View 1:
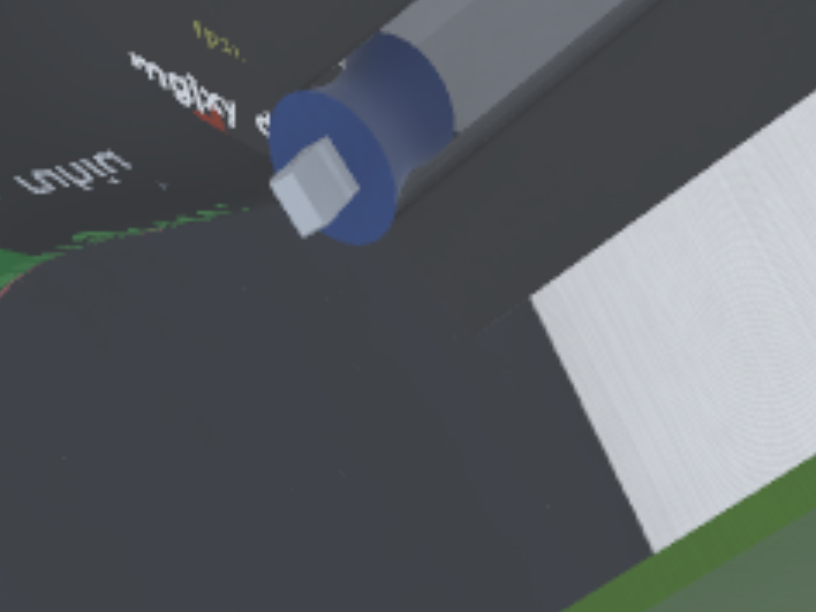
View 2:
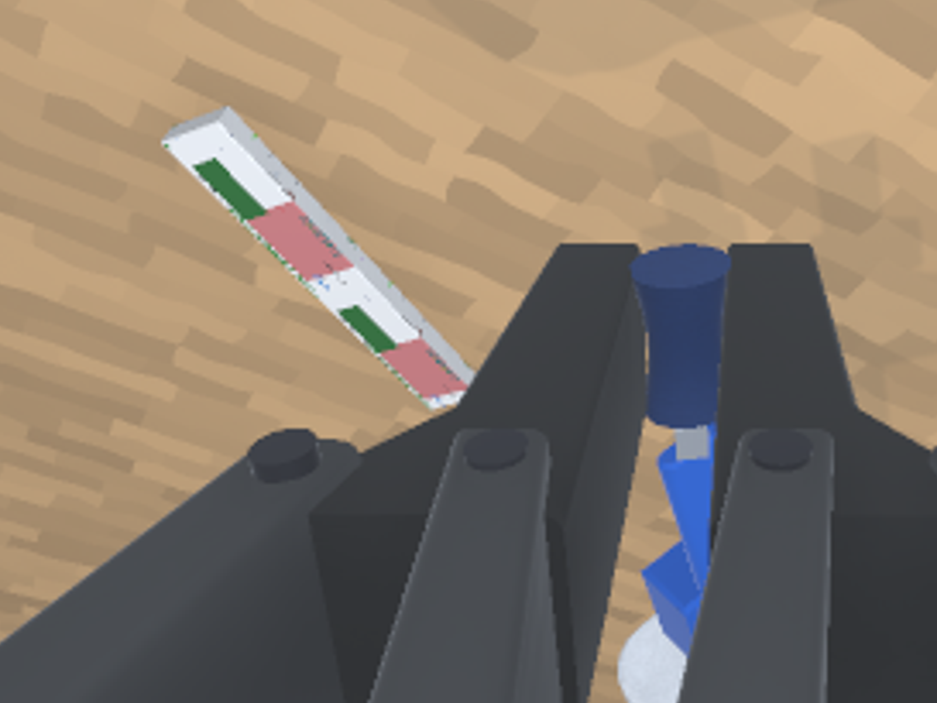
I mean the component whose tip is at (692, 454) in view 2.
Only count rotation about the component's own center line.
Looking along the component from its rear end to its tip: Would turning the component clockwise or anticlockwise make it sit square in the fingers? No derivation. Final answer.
Clockwise
